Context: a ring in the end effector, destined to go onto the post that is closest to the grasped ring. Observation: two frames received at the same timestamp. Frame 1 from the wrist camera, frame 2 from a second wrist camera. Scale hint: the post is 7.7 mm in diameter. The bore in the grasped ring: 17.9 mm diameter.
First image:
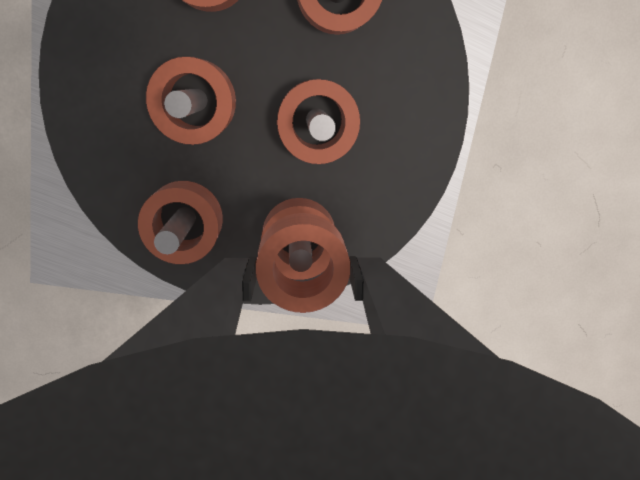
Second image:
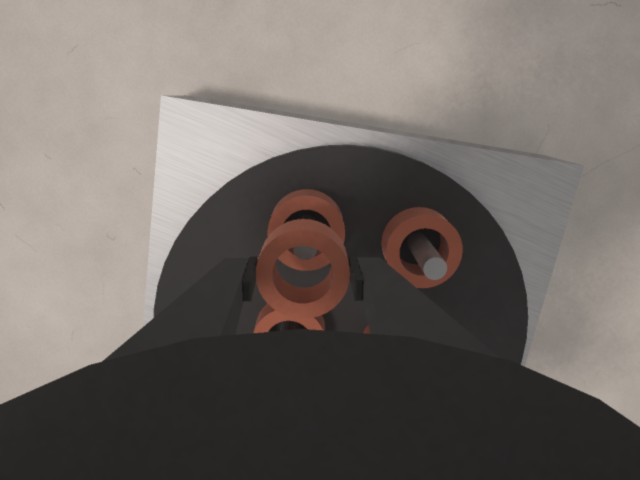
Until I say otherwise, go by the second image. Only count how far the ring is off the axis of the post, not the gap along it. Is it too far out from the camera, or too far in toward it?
Too far out from the camera, 3 mm.
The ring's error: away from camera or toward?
Away from the camera.
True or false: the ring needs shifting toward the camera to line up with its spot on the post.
True
